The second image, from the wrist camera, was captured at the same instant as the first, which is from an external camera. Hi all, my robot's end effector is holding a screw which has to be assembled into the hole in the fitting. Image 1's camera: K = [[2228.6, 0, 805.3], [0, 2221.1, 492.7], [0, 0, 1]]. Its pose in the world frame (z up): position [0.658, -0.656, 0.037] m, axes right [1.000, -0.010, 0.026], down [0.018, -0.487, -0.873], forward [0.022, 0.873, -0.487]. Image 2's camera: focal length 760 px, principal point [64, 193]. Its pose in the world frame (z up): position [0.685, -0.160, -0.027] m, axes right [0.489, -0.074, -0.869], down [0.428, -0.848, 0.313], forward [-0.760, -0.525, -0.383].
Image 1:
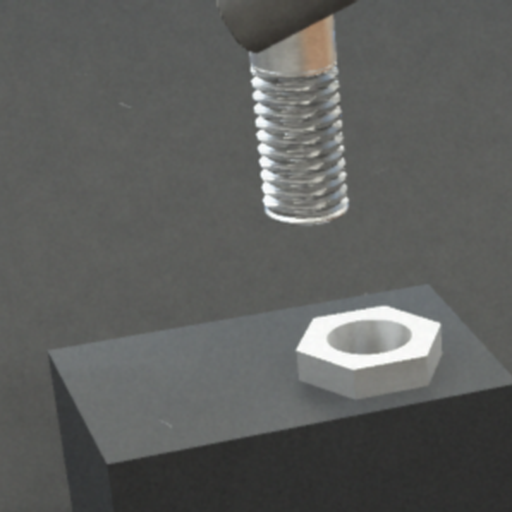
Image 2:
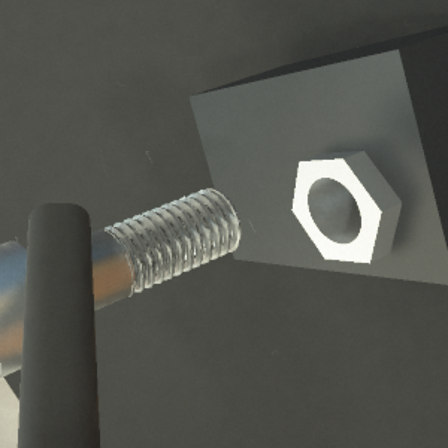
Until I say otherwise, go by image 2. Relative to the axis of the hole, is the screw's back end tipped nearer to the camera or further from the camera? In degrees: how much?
0 degrees
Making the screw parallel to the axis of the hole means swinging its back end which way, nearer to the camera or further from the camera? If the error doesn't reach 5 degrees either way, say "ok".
ok
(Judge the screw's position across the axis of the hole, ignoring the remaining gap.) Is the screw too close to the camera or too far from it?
Too far
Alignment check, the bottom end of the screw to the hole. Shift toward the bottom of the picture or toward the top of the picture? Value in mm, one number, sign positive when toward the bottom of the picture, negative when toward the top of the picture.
+8.5
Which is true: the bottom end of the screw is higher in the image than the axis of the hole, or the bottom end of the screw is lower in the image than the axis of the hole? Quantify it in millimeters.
higher, 8.5 mm
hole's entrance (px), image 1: [369, 336]
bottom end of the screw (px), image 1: [307, 210]
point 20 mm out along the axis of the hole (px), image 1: [362, 241]
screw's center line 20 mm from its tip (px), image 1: [298, 109]
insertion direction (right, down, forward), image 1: [-0.03, 0.87, 0.49]
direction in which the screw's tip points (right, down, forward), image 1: [-0.03, 0.87, 0.49]
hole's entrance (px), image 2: [333, 211]
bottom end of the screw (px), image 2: [220, 219]
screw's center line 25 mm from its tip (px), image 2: [130, 256]
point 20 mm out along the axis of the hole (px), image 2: [268, 239]
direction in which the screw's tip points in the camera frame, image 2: [0.87, -0.31, 0.38]
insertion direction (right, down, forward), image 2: [0.87, -0.31, 0.38]
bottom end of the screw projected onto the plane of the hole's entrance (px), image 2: [302, 185]
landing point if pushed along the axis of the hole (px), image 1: [317, 331]
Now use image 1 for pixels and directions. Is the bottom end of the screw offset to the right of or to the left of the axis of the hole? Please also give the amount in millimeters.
left, 9.7 mm
